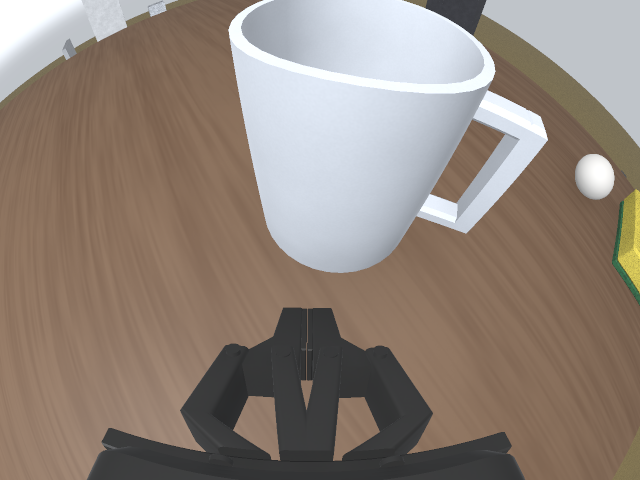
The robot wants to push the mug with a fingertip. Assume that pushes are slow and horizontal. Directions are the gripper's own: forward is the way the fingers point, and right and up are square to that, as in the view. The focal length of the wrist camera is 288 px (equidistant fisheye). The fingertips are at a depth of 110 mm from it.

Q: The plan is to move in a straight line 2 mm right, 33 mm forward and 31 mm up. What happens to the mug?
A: It slides, and turns clockwise by about 10° (seen from above).

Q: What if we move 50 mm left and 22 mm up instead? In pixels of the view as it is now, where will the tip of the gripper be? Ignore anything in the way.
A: (176, 269)

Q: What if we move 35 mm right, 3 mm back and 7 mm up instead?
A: (398, 313)

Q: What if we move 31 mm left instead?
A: (229, 320)
